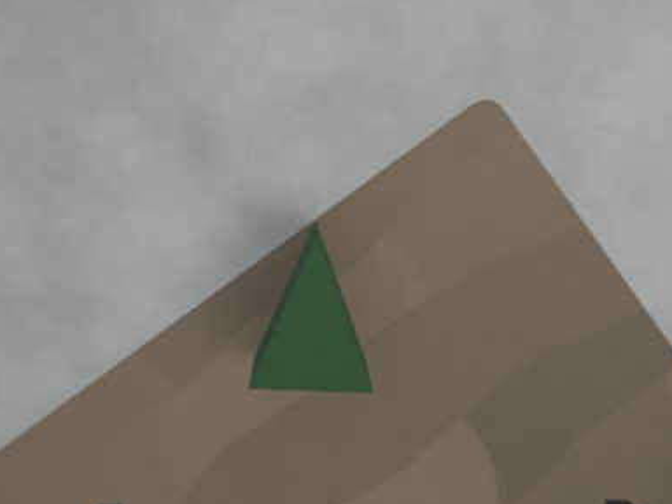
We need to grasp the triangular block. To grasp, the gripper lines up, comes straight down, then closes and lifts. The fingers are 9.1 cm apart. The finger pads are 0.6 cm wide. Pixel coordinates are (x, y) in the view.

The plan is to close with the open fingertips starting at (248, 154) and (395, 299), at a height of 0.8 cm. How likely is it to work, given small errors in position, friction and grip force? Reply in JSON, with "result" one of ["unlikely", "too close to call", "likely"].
{"result": "too close to call"}
